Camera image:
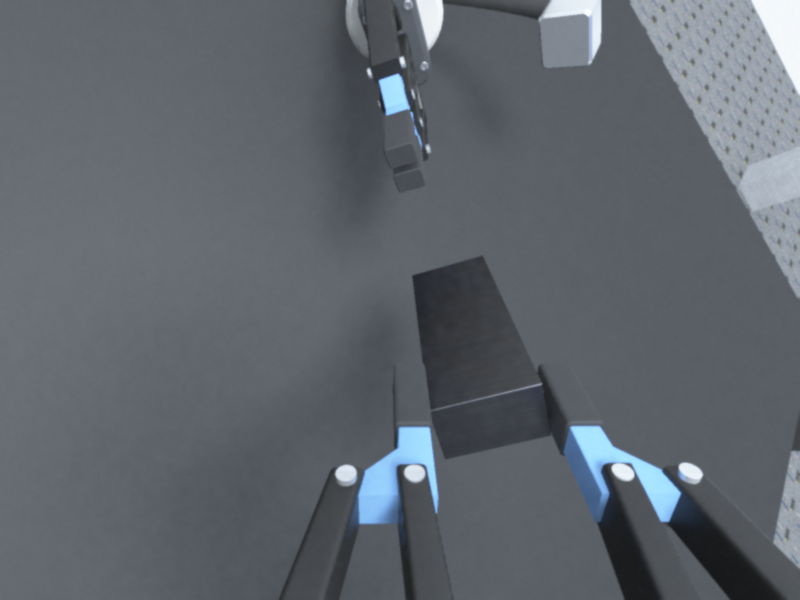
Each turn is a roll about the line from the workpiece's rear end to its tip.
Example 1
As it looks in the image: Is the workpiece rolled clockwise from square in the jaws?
No
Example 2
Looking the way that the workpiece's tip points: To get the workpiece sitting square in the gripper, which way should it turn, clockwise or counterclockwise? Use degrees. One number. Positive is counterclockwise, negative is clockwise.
-17
